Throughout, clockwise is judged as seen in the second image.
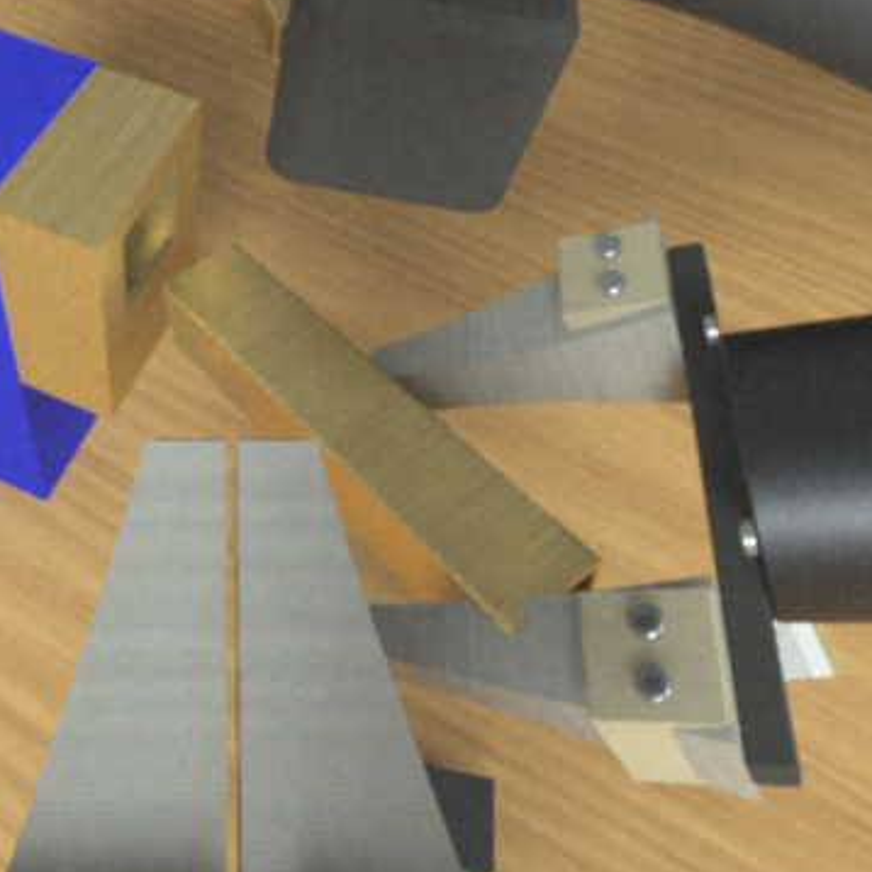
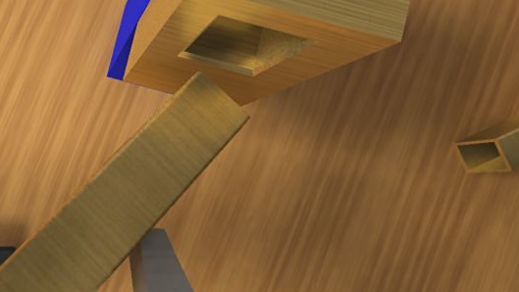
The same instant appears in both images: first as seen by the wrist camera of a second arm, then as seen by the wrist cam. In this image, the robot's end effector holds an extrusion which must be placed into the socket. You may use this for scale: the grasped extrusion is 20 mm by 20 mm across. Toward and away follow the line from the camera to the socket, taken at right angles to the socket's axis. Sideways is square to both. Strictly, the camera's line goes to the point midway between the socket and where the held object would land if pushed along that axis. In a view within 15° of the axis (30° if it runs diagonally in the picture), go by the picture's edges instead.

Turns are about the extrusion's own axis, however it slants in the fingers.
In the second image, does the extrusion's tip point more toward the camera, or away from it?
away
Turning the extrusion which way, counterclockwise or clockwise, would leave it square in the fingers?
counterclockwise
